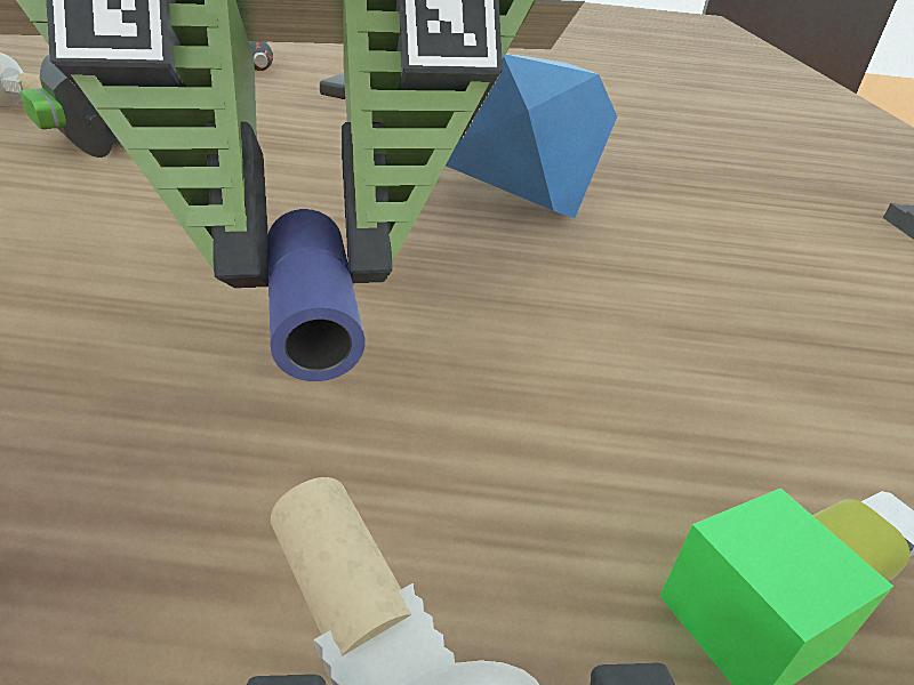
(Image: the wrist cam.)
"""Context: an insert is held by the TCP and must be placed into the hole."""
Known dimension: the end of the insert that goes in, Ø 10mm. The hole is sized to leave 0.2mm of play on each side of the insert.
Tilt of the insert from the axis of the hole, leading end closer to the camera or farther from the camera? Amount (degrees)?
7° closer
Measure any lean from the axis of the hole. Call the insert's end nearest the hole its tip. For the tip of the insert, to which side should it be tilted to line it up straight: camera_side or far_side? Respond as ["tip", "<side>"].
["tip", "far_side"]
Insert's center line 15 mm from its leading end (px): (357, 602)
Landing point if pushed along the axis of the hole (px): (295, 361)
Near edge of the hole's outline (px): (316, 320)
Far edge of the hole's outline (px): (320, 370)
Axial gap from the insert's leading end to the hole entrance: 29 mm
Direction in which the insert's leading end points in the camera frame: [-0.53, -0.63, 0.57]
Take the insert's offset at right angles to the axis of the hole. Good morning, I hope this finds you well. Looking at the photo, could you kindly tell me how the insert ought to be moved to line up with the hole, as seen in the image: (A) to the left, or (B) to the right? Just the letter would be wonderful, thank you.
B
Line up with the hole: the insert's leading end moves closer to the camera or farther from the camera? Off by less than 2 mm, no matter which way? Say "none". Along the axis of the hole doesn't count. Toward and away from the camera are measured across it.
Closer
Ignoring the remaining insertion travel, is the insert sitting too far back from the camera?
Yes.
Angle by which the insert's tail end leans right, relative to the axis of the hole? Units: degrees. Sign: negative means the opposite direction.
18
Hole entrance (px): (318, 346)
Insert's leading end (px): (306, 502)
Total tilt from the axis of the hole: 20°
